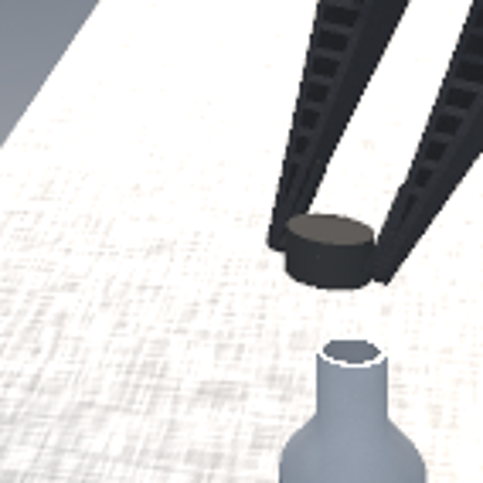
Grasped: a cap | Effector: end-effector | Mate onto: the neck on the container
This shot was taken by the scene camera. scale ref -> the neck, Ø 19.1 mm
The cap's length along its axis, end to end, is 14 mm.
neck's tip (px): (351, 350)
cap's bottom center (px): (327, 274)
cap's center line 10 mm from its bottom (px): (329, 240)
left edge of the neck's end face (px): (316, 348)
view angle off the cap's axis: 69 degrees
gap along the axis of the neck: 20.8 mm
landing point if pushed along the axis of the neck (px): (328, 343)
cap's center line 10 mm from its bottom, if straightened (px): (326, 241)

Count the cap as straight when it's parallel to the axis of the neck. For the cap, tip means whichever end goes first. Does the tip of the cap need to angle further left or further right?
Further right

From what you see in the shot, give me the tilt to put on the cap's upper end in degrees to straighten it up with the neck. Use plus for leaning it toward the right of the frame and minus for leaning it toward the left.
-5°

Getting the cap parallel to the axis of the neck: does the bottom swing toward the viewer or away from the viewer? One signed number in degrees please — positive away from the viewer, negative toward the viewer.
3
